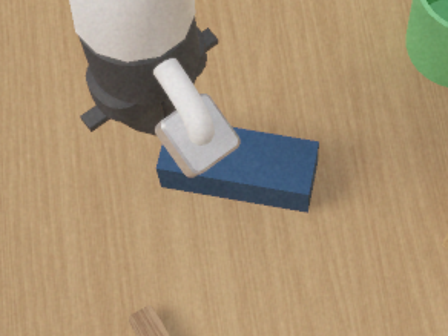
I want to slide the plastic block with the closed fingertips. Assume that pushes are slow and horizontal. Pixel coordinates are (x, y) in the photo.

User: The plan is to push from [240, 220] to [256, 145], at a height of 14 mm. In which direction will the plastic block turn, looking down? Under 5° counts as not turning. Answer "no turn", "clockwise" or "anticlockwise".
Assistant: anticlockwise
